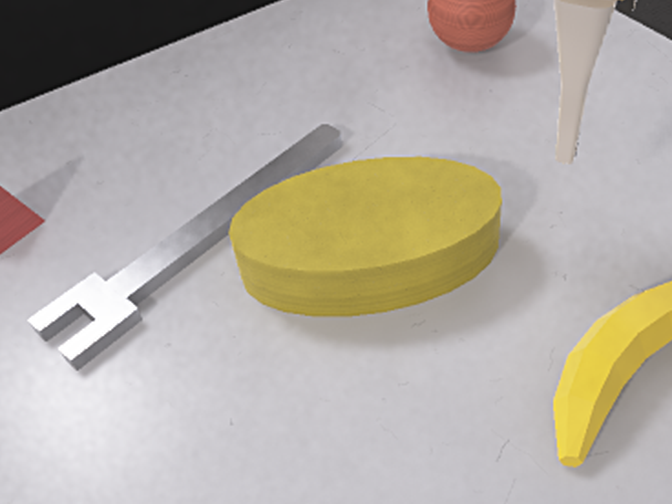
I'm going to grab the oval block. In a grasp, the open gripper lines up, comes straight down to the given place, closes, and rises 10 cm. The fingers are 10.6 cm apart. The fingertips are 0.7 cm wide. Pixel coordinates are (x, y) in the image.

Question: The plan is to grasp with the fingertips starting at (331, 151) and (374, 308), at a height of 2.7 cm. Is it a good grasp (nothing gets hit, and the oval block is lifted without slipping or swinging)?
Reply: Yes
